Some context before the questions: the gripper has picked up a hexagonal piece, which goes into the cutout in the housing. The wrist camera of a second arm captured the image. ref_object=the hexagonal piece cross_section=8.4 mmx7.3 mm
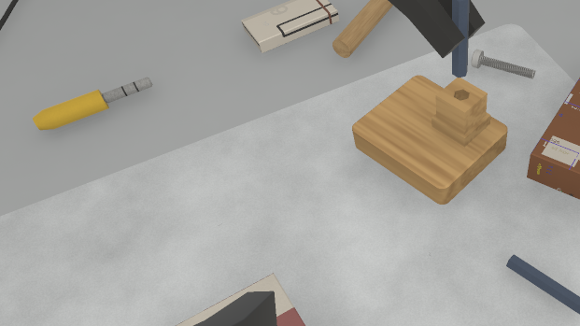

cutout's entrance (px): (461, 94)
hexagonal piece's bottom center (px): (459, 73)
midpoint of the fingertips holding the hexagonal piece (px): (463, 40)
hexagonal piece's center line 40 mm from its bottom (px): (460, 5)
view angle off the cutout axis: 46.9°
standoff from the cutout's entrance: 15.6 mm
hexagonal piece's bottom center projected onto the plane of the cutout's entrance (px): (459, 95)
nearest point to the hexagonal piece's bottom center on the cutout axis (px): (461, 71)
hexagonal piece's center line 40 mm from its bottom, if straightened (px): (460, 5)

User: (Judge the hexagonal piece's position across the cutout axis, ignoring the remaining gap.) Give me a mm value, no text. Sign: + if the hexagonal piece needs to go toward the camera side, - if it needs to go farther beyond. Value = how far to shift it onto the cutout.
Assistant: -1.2

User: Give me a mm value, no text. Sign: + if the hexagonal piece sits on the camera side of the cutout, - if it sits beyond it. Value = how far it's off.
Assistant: 1.2

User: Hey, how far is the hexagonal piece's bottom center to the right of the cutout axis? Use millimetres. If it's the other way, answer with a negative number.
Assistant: -1.1

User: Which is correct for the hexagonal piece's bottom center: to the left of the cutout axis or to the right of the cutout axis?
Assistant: left

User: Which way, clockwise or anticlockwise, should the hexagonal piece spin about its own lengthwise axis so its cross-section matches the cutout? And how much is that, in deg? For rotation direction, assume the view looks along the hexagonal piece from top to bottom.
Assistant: anticlockwise, 1.9°
